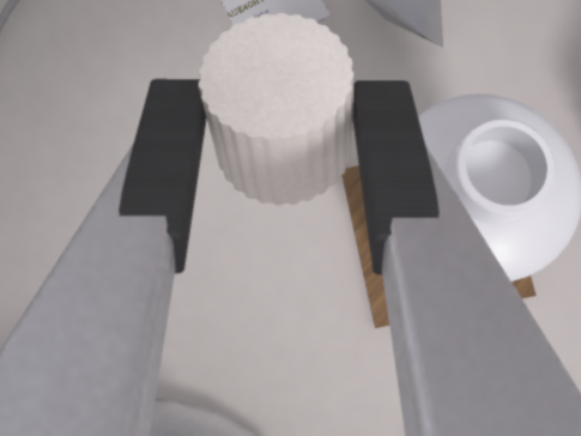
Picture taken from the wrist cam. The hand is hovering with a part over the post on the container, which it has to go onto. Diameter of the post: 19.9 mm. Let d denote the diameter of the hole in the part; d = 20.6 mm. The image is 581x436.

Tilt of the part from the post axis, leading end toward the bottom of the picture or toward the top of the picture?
Down
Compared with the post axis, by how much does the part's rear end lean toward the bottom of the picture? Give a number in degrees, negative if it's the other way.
-18
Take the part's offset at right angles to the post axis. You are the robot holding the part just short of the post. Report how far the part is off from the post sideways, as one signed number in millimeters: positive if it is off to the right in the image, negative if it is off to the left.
-44.7 mm
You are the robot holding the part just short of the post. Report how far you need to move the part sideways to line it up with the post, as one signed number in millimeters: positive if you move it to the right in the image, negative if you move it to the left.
+44.7 mm
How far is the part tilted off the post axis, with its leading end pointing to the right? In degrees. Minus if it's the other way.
1
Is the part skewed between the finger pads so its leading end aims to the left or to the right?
Right
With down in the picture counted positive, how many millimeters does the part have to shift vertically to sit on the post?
2.3 mm
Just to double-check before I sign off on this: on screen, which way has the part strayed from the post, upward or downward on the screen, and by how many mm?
Upward, 2.3 mm
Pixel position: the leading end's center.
(283, 143)
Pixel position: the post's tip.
(506, 165)
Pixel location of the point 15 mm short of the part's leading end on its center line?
(278, 100)
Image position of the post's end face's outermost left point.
(456, 165)
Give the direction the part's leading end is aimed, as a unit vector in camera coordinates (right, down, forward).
[0.06, 0.58, 0.81]
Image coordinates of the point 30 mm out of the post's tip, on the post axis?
(545, 128)
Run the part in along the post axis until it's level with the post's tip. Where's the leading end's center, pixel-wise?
(285, 156)
